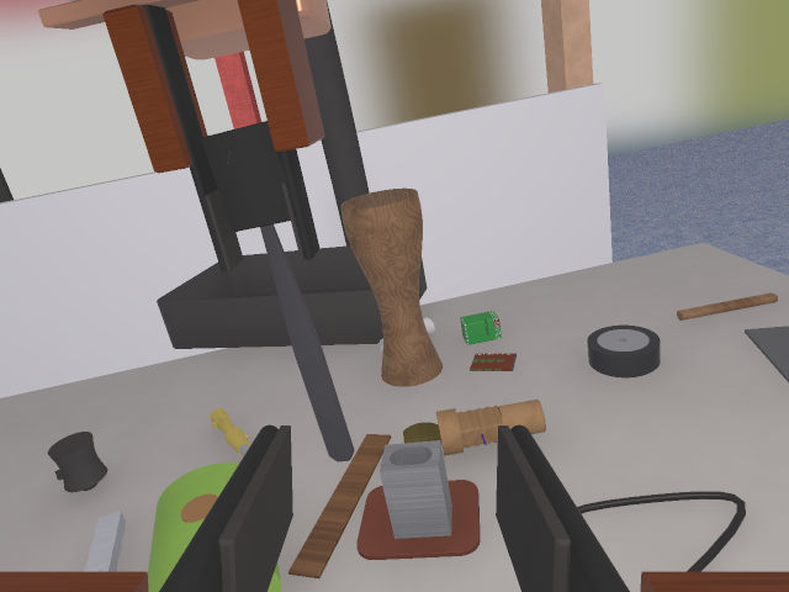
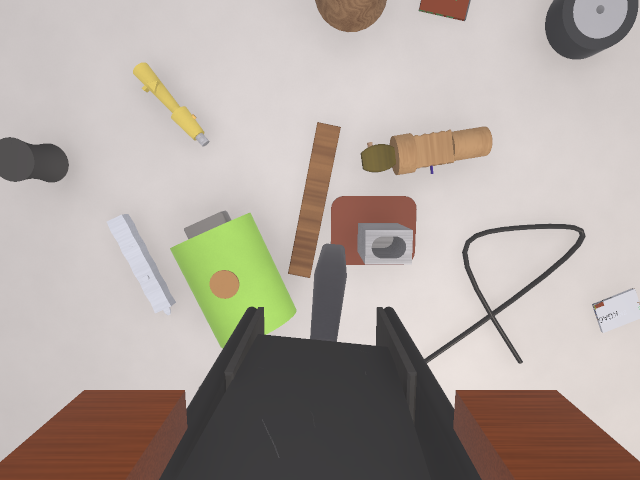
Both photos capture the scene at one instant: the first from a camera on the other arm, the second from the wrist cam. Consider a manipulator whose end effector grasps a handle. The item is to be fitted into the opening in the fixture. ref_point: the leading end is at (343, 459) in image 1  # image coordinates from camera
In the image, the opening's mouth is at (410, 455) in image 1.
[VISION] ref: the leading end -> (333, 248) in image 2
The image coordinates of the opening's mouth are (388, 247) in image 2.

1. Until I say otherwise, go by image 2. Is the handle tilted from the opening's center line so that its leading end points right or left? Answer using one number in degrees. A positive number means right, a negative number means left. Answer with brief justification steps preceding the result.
Leading end at (333, 248)
50 mm back along its center line: (331, 268)
If it were straight, that would be at (337, 268)
The difference has a component of 6.7 px left
At about 2.25 px/mm, that's 6.7 / 2.25 = 3.0 mm
Its tail end leans asin(3.0 / 50) = 3° that way, so its leading end points right
Final answer: +3

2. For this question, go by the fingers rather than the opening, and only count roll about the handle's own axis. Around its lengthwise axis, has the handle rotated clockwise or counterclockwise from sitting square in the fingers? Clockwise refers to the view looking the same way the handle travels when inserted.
clockwise

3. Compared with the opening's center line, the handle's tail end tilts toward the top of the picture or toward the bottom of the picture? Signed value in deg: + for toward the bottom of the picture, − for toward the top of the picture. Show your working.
Leading end at (333, 248)
50 mm back along its center line: (331, 268)
If it were straight, that would be at (337, 268)
The difference has a component of 0.1 px toward the top of the picture
At about 2.19 px/mm, that's 0.1 / 2.19 = 0.0 mm
Its tail end leans asin(0.0 / 50) = 0° that way
Final answer: 0

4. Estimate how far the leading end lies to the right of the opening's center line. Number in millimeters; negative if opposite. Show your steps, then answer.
Leading end at (333, 248), opening at (388, 247)
Gap along the axis ≈ 1.4 mm
Pushed straight in, it lands at (333, 247)
Its miss has a component of 55.5 px left
Scale that way ≈ 1.67 px/mm
Offset = 55.5 / 1.67 = 33.2 mm
Final answer: -33.2
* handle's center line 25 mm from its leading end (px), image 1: (329, 416)
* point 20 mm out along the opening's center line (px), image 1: (403, 421)
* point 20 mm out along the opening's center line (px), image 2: (396, 254)
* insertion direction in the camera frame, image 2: [0.00, -0.14, 0.99]
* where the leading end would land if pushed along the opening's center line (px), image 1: (344, 461)
